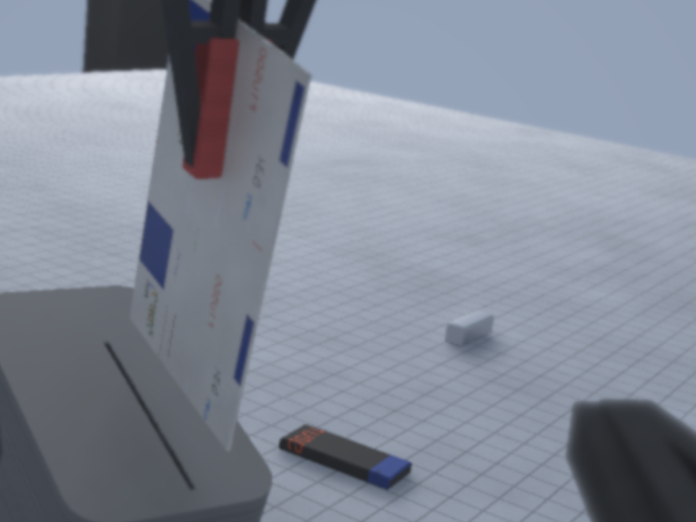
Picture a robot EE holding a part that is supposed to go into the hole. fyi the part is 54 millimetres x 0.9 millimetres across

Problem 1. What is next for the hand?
Swing the part's rear end 3° right, pivoting on its tip. Shift the part 5 mm left and 3 mm closer to the camera. Then guide it straight in.
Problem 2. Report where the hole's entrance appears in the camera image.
(146, 410)
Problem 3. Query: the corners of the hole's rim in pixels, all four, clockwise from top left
(105, 345), (109, 344), (193, 485), (188, 485)
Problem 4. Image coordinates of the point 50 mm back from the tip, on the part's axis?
(210, 187)
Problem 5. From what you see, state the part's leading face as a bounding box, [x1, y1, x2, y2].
[131, 321, 227, 448]
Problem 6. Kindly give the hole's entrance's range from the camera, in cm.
26.6 cm
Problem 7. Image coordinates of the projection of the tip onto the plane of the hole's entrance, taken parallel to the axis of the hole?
(169, 408)
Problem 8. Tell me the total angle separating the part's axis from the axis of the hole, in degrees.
3°
